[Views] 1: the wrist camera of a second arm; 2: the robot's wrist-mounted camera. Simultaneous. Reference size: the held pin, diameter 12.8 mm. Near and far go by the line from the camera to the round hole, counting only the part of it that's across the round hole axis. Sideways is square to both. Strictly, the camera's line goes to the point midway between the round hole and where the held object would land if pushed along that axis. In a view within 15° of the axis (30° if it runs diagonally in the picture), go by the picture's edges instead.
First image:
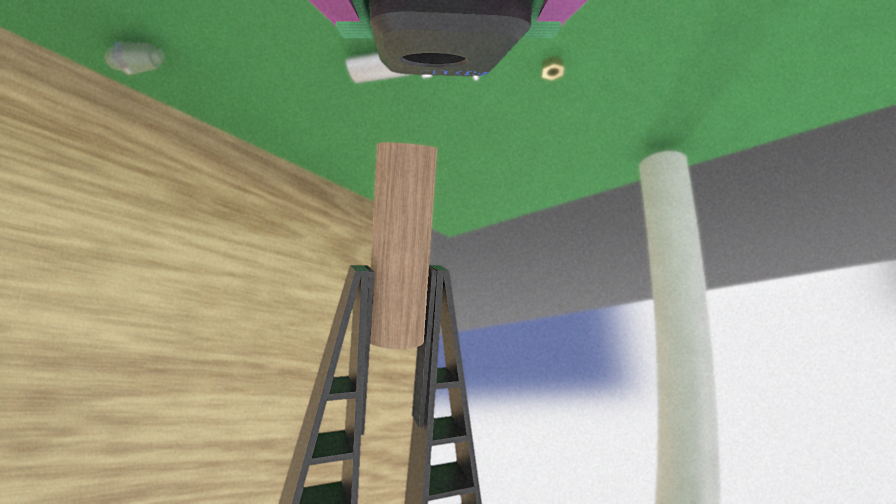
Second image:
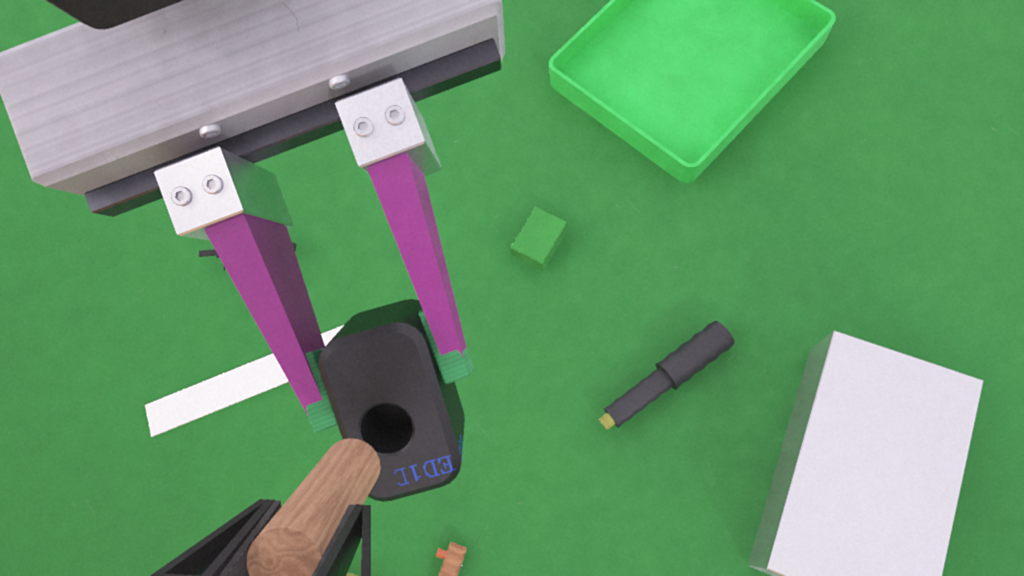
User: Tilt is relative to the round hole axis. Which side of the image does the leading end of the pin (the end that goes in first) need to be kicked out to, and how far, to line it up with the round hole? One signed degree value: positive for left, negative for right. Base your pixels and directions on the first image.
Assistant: 3°
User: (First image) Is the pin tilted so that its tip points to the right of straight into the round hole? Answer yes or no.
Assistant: yes
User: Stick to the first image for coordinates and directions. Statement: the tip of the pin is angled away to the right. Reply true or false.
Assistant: true
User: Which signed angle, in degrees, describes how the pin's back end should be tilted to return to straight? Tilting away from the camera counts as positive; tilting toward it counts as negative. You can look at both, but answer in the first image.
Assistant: +3°
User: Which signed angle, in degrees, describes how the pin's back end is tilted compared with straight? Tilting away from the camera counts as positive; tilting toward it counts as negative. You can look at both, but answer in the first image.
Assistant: -3°
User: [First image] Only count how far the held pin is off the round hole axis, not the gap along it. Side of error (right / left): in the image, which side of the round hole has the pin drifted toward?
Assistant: Left
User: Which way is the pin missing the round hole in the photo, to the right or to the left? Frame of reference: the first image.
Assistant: It's missing it to the left.
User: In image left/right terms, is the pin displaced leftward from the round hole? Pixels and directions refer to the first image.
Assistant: Yes
